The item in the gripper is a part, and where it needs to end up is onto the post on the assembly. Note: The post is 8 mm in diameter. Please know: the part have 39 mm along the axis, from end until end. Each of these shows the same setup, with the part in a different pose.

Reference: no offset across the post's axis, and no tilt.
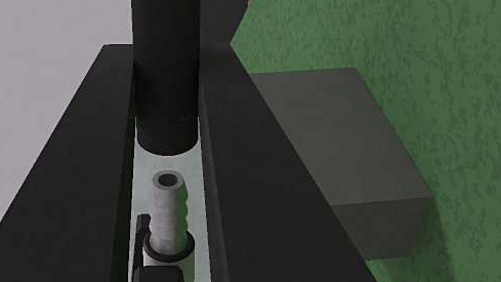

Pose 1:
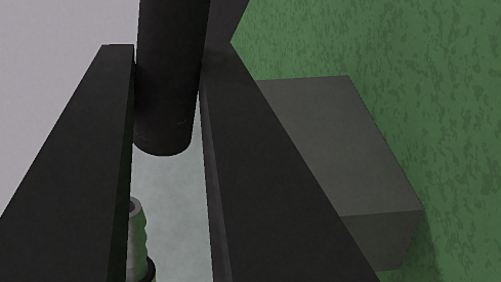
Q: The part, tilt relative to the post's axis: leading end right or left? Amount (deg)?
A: 5 deg left
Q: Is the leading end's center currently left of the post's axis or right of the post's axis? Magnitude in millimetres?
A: 7.4 mm right
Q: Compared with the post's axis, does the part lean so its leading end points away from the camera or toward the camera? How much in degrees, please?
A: 5 deg away

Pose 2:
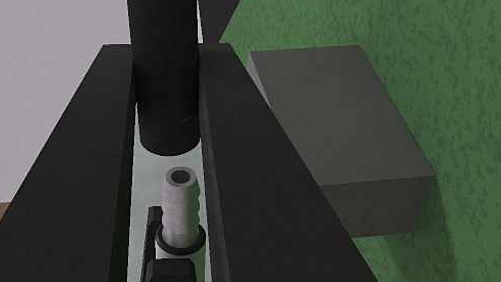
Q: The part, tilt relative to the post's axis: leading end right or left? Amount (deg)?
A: 2 deg right
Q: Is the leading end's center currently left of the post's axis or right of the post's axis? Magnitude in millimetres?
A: 2.0 mm left
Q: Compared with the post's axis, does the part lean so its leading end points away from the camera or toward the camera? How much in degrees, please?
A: 0 deg
